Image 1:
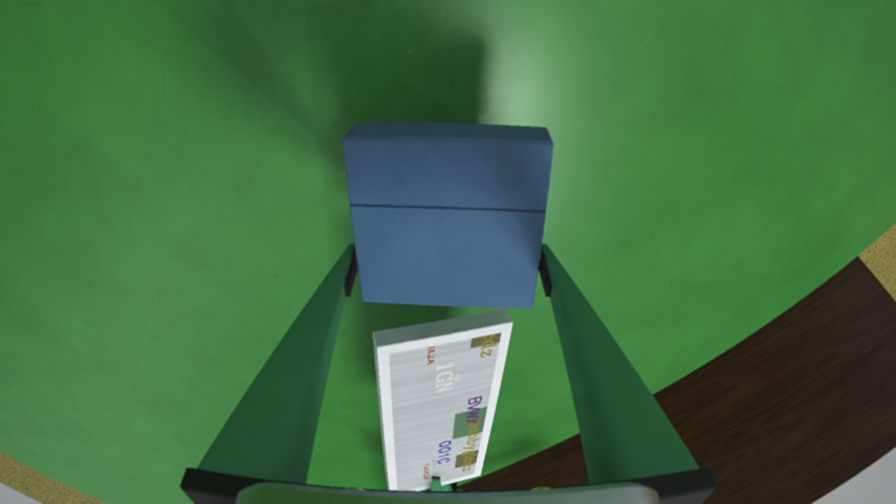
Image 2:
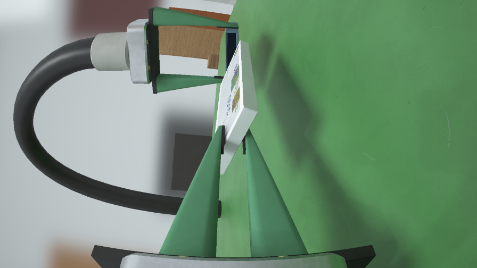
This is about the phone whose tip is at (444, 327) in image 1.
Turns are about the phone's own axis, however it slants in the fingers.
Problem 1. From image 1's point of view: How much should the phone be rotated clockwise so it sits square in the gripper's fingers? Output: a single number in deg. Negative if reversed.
21.8

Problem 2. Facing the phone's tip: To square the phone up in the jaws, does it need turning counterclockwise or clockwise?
clockwise

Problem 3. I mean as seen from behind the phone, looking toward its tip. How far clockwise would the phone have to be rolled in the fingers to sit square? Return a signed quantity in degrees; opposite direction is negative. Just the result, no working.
-21.8

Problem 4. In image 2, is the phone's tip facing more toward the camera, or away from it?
away

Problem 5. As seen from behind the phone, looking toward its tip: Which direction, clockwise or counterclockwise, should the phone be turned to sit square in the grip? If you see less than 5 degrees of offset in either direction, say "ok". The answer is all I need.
counterclockwise
